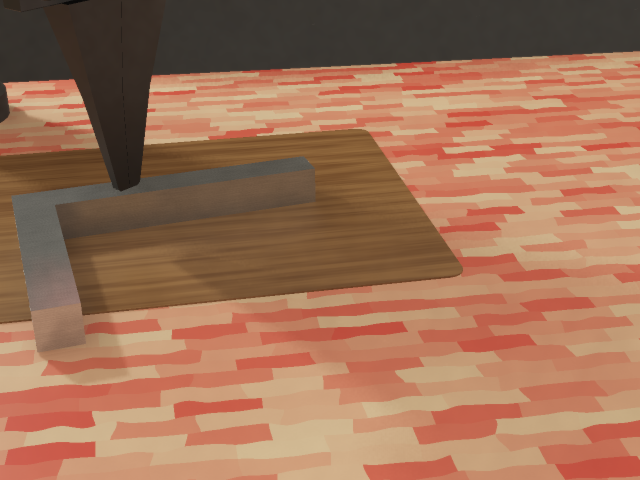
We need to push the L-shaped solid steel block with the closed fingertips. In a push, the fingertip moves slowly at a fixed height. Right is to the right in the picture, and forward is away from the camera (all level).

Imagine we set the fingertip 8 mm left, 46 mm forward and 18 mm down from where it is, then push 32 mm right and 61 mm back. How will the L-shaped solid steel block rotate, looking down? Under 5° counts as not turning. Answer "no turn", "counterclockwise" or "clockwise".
clockwise
